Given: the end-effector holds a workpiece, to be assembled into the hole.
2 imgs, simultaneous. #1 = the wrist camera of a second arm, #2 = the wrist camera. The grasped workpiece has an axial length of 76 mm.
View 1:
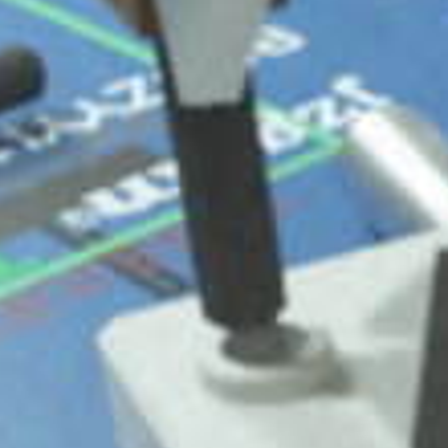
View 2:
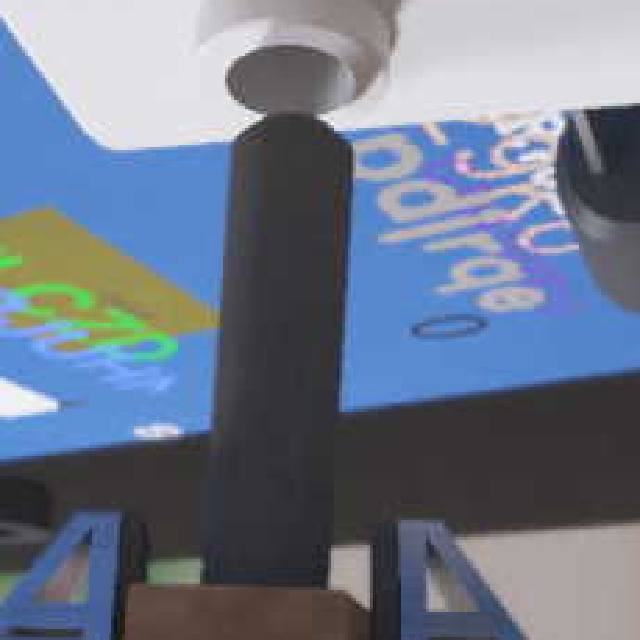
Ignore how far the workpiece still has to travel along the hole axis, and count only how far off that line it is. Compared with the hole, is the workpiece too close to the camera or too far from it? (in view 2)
Too far
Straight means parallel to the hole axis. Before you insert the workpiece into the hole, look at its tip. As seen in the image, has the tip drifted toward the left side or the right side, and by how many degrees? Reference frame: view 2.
The right side, 2 degrees
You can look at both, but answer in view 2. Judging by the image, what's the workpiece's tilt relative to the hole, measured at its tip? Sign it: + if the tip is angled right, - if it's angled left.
2°
